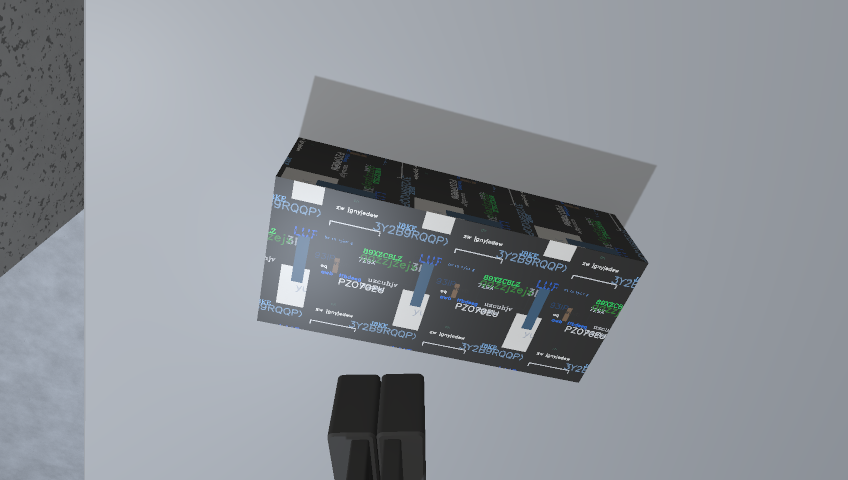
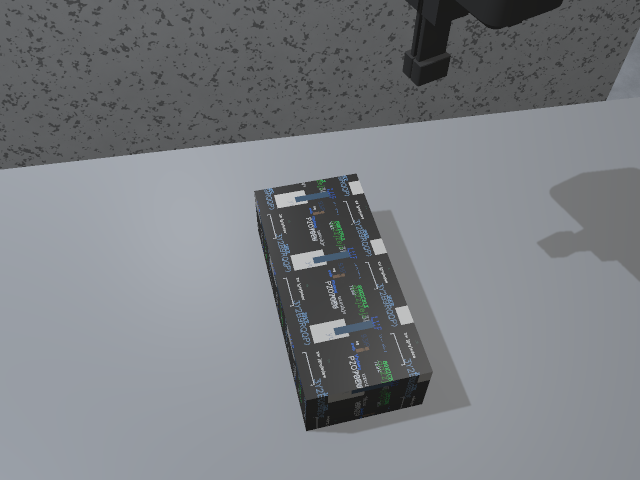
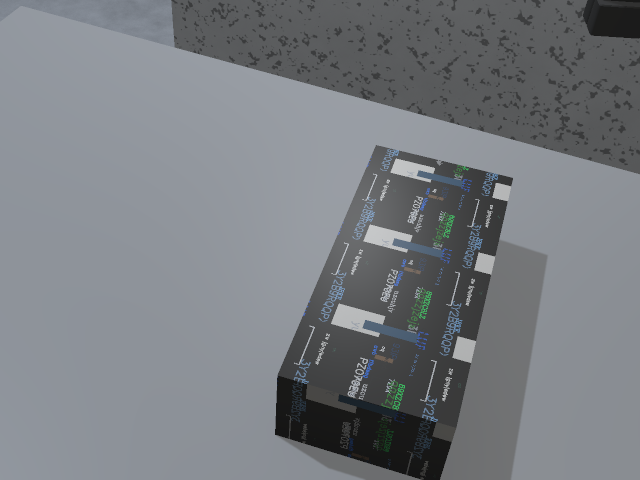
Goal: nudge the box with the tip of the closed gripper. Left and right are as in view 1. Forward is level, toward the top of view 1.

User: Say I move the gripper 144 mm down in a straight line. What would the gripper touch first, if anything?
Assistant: Nothing
